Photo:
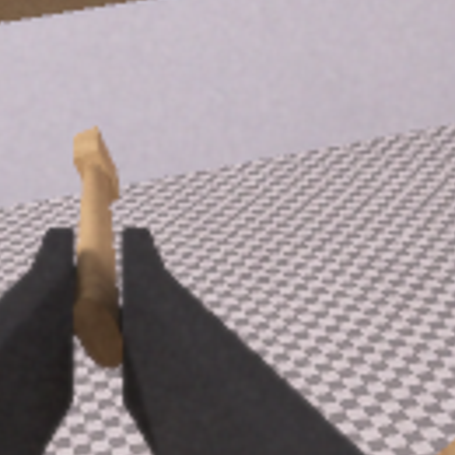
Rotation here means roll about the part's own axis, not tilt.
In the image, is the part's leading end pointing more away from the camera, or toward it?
Away
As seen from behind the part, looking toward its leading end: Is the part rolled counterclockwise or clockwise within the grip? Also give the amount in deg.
Counterclockwise, 23 degrees
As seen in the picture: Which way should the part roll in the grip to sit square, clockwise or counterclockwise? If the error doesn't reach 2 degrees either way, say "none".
Clockwise
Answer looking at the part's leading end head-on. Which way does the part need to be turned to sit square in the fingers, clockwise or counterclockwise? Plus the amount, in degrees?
Counterclockwise, 23 degrees
